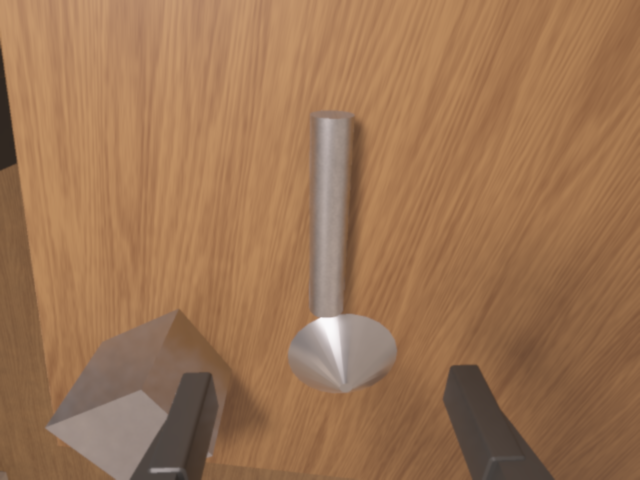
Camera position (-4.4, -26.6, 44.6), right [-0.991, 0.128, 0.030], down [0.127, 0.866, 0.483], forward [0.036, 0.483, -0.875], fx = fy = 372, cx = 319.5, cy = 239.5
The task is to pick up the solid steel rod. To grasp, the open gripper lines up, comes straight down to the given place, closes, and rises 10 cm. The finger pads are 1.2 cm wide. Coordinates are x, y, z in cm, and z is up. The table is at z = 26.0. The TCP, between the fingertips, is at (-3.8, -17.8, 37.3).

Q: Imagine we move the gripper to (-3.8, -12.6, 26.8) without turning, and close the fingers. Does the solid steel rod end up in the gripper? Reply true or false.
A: true
